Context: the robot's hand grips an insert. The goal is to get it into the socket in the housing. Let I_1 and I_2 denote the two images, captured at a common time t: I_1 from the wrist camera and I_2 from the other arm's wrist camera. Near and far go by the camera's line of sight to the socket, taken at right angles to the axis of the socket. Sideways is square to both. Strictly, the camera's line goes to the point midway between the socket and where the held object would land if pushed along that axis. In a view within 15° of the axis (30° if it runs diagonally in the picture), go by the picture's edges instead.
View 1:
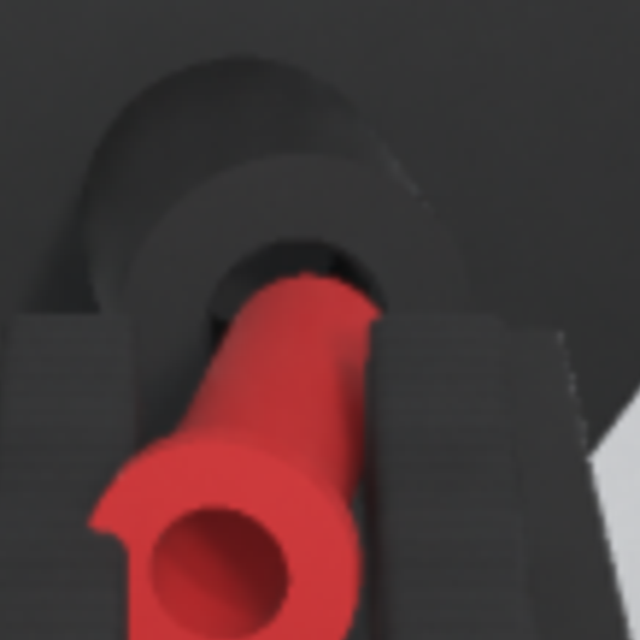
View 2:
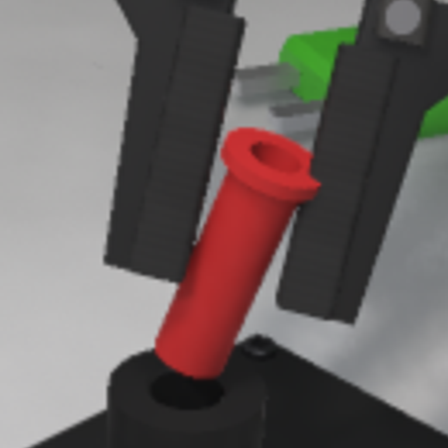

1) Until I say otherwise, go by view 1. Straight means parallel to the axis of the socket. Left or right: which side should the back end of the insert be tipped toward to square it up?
Right

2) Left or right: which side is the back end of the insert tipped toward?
Left
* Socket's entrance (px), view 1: (296, 330)
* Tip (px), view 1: (310, 358)
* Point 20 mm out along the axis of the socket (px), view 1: (349, 436)
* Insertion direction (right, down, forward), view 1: [-0.14, -0.20, 0.97]
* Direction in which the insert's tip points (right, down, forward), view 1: [0.16, -0.21, 0.96]
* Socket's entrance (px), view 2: (187, 387)
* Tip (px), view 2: (188, 354)
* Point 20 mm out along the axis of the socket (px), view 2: (194, 267)
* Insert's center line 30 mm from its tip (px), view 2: (265, 181)
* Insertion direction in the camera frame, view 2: [-0.04, 0.78, 0.62]
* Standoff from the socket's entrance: 5.6 mm
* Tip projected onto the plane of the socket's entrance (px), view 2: (186, 387)
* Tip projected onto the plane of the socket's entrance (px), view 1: (296, 330)

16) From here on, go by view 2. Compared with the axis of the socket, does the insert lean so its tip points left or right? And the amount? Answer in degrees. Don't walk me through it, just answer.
Left, 18°

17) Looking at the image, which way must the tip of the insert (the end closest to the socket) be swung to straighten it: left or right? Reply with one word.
right
